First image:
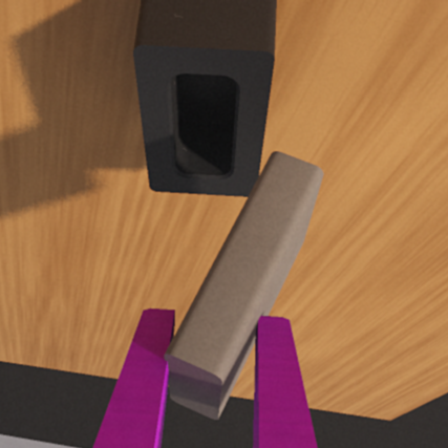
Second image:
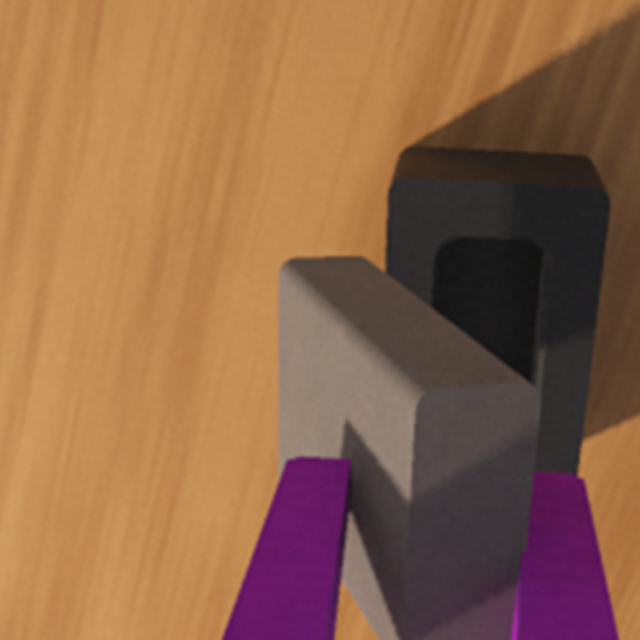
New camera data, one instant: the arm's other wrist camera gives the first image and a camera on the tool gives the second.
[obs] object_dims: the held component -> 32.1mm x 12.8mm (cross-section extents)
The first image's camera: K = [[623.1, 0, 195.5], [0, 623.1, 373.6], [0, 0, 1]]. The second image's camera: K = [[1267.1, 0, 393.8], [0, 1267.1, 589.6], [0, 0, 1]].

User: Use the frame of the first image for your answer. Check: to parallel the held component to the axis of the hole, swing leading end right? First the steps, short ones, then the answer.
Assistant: Leading end at (288, 201)
50 mm back along its center line: (200, 377)
If it were straight, that would be at (283, 396)
The difference has a component of 84.3 px left
At about 4.62 px/mm, that's 84.3 / 4.62 = 18.2 mm
Its tail end leans asin(18.2 / 50) = 21° that way, so its leading end points right
Answer: No
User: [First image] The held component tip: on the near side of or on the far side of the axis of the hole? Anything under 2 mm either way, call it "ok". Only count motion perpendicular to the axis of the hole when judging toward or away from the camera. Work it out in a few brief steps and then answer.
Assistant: The first image: leading end at (288, 201), hole at (203, 132)
The second image: leading end at (324, 377), hole at (486, 358)
Let g be the gap along the axis, d the offset away from the first image's camera, and s the offset to the right in the first image
s ≈ 22.0 mm
In the first image it looks 13.9 mm out along the axis: 0.74 g + 0.67 d - 0.06 s = 13.9
In the second image it looks 1.5 mm out along the axis: 0.31 g - 0.95 d - 0.07 s = 1.5
Solving: g = 18.1 mm, d = 2.7 mm
Answer: Far side
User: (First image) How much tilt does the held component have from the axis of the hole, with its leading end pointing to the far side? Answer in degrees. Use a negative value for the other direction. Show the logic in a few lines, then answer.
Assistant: If it were straight, the held component would be seen about 54° from end-on
It's seen about 55° from end-on
Its tail end leans 55 - 54 = 1° to the far side, so its leading end points to the near side
Answer: -1
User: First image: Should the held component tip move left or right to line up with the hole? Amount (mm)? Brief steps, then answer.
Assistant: Leading end at (288, 201), hole at (203, 132)
Gap along the axis ≈ 18.0 mm
Pushed straight in, it lands at (289, 142)
Its miss has a component of 87.1 px right
Scale that way ≈ 3.97 px/mm
Offset = 87.1 / 3.97 = 21.9 mm
Answer: Left, 21.9 mm
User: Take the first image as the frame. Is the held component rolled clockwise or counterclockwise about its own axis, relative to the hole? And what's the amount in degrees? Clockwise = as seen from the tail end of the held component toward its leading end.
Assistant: 0°
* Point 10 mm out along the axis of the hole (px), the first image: (200, 164)
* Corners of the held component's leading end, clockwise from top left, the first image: (271, 148), (325, 168), (302, 246), (258, 228)
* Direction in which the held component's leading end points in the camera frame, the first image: [0.43, -0.85, 0.30]
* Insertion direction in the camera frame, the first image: [0.07, -0.93, 0.35]
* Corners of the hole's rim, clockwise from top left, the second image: (441, 236), (550, 242), (527, 470), (427, 464)
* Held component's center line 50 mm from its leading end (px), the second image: (456, 527)
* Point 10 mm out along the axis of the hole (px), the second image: (486, 381)
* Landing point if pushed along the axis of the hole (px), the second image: (337, 337)
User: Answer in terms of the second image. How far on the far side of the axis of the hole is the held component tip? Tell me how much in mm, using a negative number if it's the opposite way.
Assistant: -0.1
